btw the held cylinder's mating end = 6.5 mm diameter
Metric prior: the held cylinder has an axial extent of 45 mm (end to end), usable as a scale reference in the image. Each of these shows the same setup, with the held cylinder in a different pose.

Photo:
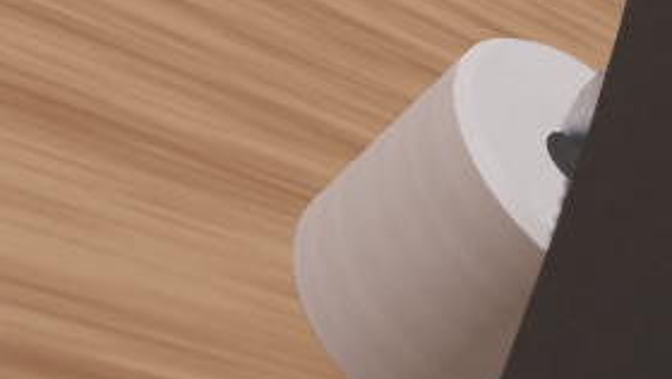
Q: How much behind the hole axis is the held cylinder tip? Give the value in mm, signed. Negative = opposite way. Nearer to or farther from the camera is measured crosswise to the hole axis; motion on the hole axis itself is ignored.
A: 4
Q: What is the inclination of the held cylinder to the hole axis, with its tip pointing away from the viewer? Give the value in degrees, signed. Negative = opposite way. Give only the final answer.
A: -3
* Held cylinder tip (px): [578, 135]

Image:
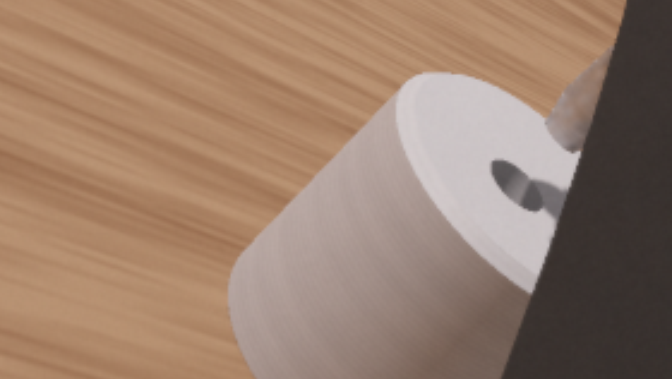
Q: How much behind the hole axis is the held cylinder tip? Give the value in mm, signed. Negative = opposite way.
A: 2
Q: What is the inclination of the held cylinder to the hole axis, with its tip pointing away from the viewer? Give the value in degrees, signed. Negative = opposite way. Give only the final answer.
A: -5
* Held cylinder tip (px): [560, 136]

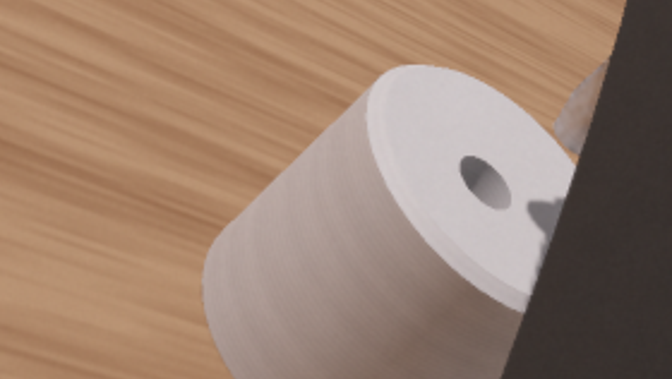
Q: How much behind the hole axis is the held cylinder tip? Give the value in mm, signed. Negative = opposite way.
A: 2
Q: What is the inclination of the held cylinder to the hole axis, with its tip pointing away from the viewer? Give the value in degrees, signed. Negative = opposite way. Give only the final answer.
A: -5
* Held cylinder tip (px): [568, 139]

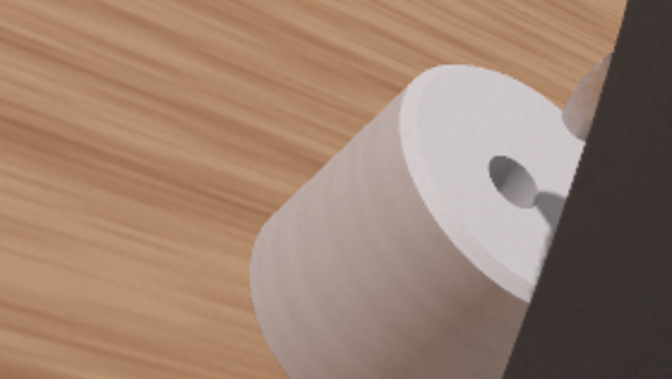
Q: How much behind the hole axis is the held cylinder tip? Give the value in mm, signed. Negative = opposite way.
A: 0
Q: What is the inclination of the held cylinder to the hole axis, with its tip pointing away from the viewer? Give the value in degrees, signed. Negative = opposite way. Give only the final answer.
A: 0
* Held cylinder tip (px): [577, 124]

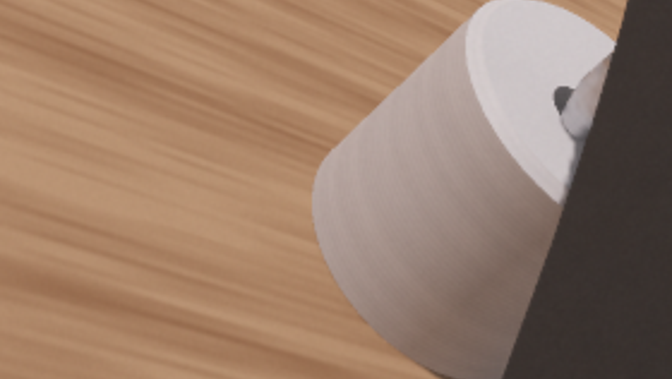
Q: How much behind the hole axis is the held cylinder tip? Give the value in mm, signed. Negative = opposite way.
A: -3
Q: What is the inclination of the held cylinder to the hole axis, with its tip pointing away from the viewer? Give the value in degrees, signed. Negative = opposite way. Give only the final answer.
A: 0
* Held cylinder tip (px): [577, 124]

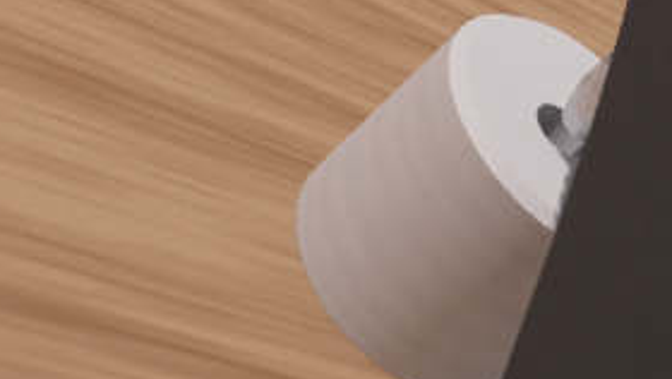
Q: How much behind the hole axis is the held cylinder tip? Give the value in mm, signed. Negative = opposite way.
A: -2
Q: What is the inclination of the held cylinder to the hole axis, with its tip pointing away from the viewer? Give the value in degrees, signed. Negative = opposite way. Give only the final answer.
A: 0
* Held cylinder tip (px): [577, 124]
